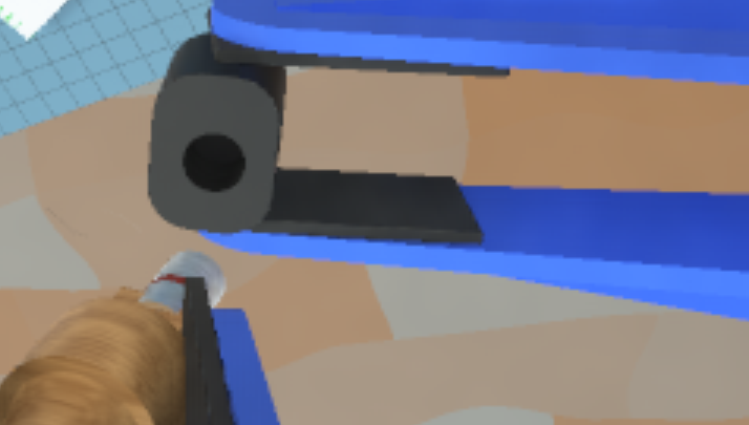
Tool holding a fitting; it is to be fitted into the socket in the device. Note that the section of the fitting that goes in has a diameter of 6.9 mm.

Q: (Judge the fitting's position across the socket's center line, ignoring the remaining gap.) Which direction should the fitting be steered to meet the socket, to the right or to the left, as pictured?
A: It should be steered to the left.

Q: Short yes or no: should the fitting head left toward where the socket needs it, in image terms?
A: Yes

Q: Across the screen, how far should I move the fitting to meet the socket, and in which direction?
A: 1.2 mm to the left

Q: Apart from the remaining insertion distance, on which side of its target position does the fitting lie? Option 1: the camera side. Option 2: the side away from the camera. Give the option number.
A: 2

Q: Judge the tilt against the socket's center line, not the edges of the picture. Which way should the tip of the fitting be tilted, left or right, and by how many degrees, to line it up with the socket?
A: Left, 12 degrees

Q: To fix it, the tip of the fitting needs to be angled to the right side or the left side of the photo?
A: It needs to be angled to the left side.

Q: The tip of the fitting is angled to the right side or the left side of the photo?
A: It is angled to the right side.

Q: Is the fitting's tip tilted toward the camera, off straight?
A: Yes.

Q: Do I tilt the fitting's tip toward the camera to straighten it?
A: No.

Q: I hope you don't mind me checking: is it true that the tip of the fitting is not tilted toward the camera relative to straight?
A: No
